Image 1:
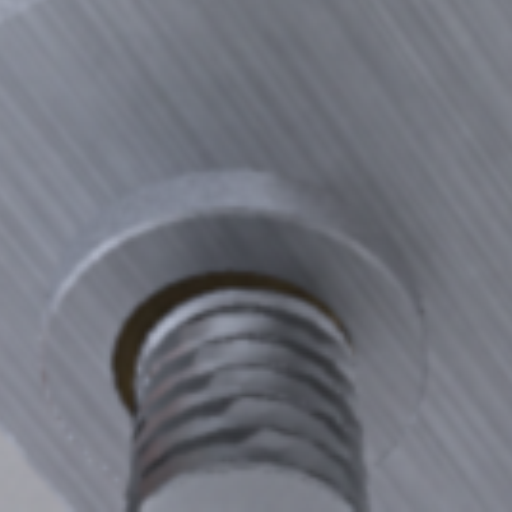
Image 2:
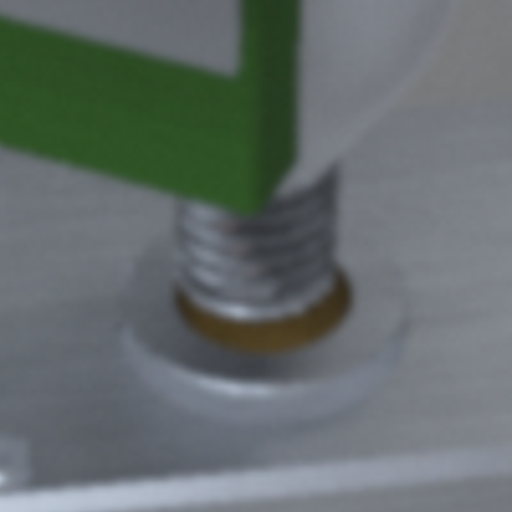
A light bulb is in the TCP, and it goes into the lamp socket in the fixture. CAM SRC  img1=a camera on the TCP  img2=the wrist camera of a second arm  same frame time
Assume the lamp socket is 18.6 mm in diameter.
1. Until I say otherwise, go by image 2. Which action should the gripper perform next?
Shift the light bulb 0.8 mm to the right and 1.5 mm nearer to the camera. Then push it straight in.
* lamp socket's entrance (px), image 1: (233, 368)
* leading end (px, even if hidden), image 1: (247, 373)
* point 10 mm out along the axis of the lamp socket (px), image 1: (231, 475)
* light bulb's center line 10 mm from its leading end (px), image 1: (247, 482)
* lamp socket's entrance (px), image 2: (263, 293)
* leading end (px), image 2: (255, 270)
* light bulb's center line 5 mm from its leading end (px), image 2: (255, 232)
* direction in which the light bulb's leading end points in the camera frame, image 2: [0.02, 0.79, 0.61]
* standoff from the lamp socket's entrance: 1.8 mm
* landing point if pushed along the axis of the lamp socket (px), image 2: (255, 284)
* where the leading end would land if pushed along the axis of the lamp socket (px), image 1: (247, 354)
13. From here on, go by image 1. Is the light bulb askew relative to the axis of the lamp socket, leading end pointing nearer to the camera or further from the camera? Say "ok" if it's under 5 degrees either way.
ok
